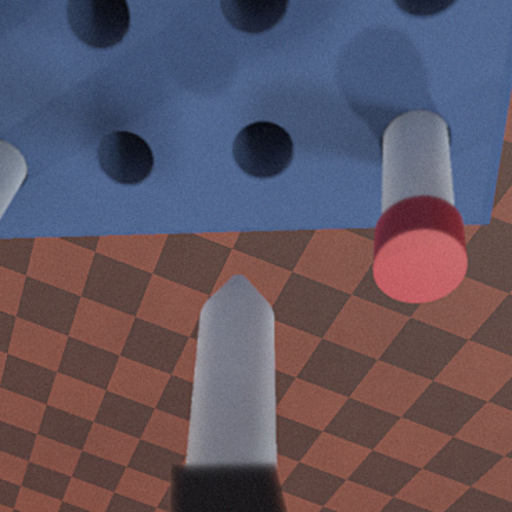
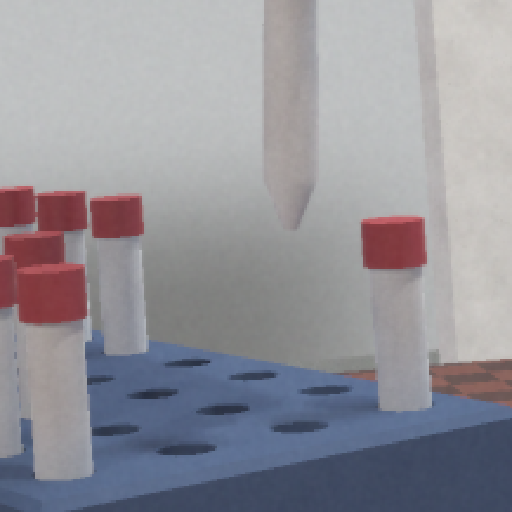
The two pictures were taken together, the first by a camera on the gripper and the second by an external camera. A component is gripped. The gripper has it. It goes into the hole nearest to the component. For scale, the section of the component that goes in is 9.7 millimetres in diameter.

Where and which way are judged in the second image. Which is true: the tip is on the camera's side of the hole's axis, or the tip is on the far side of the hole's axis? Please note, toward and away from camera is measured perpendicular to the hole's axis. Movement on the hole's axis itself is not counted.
camera's side

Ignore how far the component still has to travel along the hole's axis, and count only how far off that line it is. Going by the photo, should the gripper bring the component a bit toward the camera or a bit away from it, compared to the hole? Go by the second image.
A bit away from the camera, 0.7 mm.

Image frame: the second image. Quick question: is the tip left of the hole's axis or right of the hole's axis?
right

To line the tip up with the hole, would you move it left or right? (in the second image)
left

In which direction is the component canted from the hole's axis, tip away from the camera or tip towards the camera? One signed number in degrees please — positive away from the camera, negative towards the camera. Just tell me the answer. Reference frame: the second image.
-5

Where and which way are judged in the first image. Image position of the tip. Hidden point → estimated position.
(238, 281)

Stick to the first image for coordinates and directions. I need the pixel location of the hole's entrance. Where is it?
(262, 151)

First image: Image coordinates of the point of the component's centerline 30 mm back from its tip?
(232, 433)

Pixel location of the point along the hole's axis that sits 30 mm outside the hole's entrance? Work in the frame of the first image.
(239, 254)

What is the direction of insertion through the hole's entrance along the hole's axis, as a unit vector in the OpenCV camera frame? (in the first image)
[0.23, -0.72, 0.66]

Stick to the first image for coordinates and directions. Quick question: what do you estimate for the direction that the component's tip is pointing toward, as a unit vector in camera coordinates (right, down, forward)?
[0.13, -0.70, 0.71]

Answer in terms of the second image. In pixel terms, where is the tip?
(290, 229)

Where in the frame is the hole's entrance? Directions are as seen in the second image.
(299, 426)

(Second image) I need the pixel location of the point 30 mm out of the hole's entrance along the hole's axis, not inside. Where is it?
(287, 257)

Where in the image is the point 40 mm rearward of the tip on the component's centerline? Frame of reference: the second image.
(290, 4)

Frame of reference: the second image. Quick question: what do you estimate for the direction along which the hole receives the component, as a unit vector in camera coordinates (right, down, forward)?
[0.07, 1.00, -0.01]

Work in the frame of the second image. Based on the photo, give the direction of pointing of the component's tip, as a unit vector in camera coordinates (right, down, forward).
[-0.01, 1.00, -0.09]

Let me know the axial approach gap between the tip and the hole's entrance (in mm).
34.9 mm

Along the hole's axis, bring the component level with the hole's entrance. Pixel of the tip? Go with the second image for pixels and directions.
(304, 426)

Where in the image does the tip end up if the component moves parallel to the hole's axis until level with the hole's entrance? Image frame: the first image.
(265, 157)

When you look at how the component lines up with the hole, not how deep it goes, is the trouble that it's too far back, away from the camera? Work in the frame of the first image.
Yes

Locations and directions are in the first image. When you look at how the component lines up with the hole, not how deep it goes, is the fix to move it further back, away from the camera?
No
